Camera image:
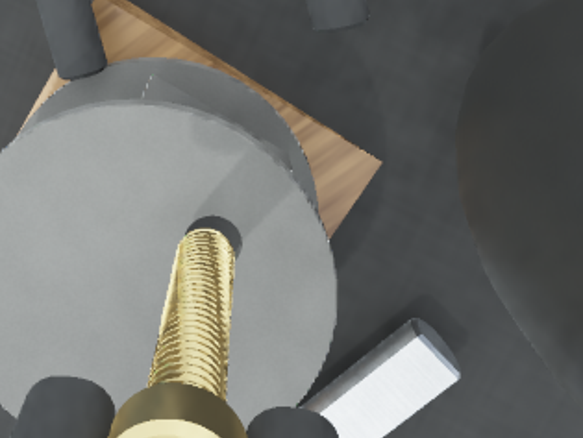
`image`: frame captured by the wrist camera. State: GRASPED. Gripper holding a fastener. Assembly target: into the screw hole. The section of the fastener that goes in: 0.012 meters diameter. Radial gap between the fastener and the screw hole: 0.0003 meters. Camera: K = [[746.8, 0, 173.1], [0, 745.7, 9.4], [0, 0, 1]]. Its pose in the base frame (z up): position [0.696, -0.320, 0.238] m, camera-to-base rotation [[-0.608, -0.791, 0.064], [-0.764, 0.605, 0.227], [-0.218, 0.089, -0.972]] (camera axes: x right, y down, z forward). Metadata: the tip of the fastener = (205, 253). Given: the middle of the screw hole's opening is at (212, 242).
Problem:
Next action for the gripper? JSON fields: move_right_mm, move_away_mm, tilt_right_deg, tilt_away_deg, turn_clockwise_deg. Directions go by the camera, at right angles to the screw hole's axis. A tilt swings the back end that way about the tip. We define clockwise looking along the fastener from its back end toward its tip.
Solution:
{"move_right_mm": 1.3, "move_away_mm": 1.2, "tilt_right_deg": 1, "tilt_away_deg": 2, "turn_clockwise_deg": 0}
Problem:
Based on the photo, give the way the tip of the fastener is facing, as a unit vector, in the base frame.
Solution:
[0.11, 0.06, -0.99]
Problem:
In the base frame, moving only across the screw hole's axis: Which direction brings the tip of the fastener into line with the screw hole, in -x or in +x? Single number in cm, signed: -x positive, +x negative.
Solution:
0.18
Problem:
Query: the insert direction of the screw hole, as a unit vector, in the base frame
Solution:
[0.15, 0.06, -0.99]
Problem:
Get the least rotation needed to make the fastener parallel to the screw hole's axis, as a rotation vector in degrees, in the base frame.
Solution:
[0, -2, 0]
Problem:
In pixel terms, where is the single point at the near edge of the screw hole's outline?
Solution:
(215, 215)
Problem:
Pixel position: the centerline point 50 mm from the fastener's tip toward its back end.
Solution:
(182, 418)
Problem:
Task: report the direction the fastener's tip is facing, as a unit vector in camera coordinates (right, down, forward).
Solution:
[0.11, -0.14, 0.98]
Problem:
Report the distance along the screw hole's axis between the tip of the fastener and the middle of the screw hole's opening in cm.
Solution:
0.74 cm
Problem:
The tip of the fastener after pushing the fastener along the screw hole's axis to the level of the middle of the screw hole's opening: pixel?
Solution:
(207, 237)
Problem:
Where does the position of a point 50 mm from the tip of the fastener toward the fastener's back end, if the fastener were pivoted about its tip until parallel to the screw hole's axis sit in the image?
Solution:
(191, 430)
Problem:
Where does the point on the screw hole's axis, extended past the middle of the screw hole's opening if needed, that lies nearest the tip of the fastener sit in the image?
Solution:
(211, 260)
